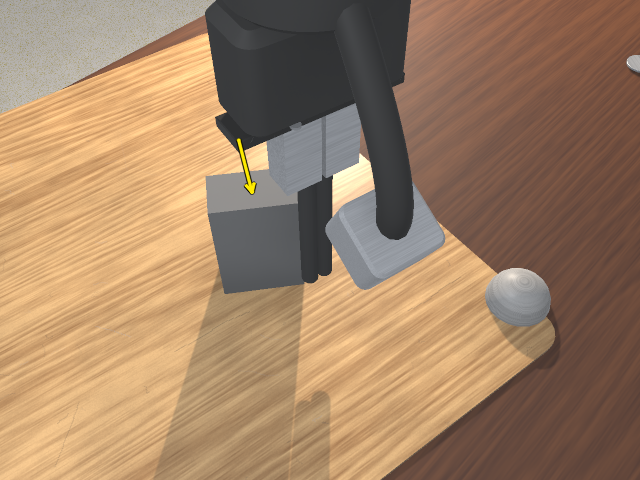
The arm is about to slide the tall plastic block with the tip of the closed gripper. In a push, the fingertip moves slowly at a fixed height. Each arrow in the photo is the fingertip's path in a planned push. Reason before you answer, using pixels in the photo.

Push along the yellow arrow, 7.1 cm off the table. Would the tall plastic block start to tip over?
Center of mass: [257, 233]
Path: [238, 139] to [252, 192]
The push is 7.1 cm up, and the edge of the base is 1.5 cm past the center of mass.
Tipping takes table friction over about 0.2, and most tables have more.
Answer: Yes
